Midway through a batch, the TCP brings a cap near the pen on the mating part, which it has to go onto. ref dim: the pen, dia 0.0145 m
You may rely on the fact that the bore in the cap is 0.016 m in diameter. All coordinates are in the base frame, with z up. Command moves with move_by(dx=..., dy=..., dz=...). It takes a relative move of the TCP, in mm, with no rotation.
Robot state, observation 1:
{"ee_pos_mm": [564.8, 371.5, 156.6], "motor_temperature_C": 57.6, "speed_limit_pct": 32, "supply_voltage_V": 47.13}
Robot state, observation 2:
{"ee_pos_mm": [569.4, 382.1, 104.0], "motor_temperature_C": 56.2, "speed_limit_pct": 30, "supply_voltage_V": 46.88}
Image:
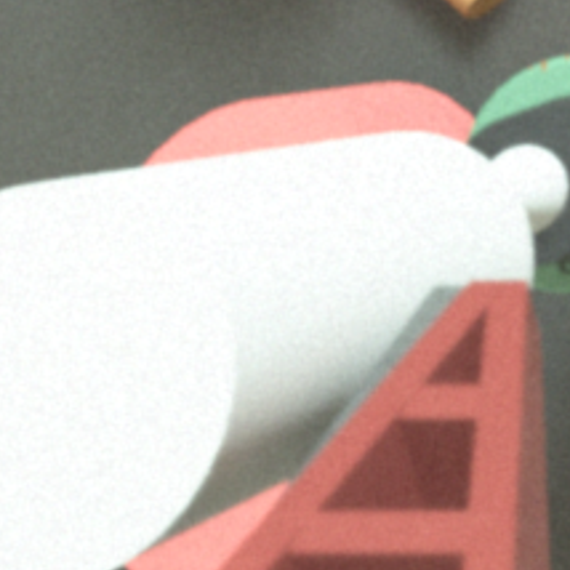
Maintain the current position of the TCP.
move_by(dx=0.0, dy=0.0, dz=0.0)
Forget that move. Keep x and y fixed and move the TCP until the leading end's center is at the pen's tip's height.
move_by(dx=0.0, dy=0.0, dz=-12.0)
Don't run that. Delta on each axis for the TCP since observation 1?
[4.6, 10.6, -52.6]
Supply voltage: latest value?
46.88 V
